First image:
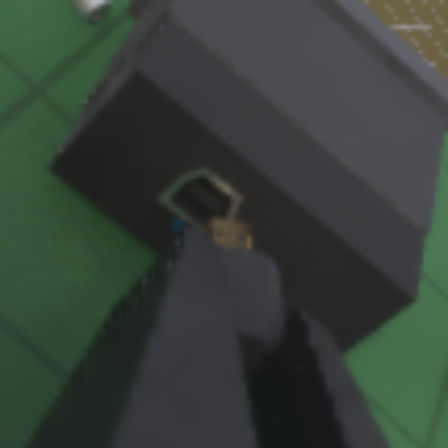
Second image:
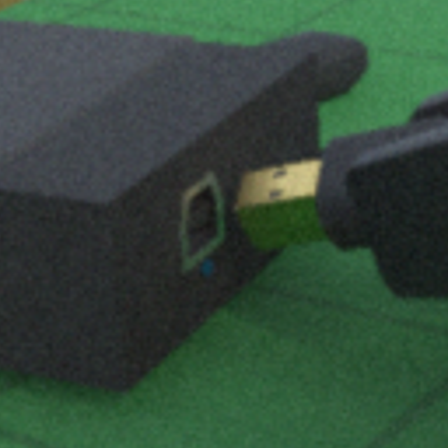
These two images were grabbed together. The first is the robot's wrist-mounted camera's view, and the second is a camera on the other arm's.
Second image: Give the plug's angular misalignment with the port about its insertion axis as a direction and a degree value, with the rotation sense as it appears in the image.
anticlockwise 27 deg
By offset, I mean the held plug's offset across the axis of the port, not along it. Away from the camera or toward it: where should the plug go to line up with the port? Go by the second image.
Toward it
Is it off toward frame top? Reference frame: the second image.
Yes
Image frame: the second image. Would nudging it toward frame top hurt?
Yes
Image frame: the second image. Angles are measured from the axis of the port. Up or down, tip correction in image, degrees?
Up 16°
